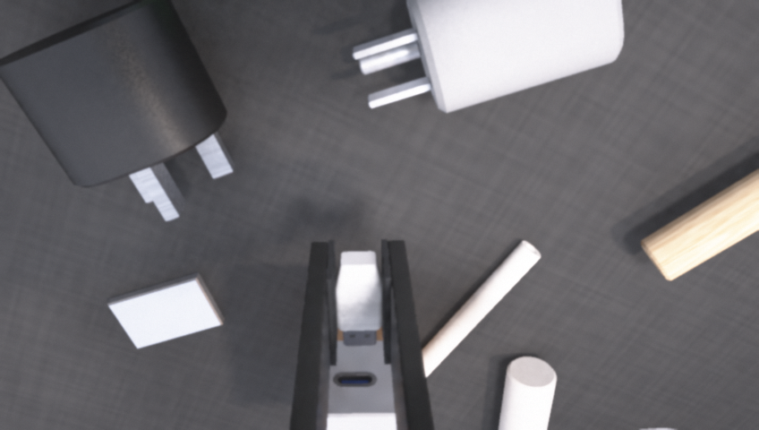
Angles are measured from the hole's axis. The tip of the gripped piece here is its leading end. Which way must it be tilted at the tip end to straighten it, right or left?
left

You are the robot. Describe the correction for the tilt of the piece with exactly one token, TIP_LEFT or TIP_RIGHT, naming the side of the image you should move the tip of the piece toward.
TIP_LEFT

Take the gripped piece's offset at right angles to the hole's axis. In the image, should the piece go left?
Yes

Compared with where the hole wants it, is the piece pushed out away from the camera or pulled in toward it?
Pushed out

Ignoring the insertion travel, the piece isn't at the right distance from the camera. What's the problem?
It's too far from the camera.

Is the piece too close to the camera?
No.
